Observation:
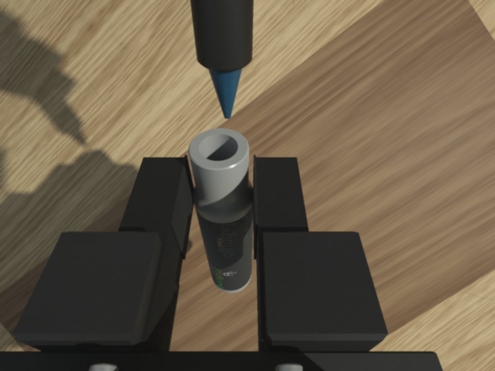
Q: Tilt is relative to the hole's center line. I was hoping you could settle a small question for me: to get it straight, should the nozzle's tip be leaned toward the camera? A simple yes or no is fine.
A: No
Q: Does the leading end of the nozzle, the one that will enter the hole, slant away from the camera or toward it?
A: toward
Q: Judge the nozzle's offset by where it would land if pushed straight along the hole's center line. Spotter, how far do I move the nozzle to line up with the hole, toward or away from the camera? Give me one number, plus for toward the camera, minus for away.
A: +1.9 mm
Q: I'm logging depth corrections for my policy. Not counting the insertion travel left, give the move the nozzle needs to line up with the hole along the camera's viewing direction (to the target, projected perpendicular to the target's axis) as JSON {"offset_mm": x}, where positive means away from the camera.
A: {"offset_mm": -1.9}
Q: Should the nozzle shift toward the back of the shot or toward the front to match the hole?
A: Toward the front
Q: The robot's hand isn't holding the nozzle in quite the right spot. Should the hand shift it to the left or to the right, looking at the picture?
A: It should shift it to the left.
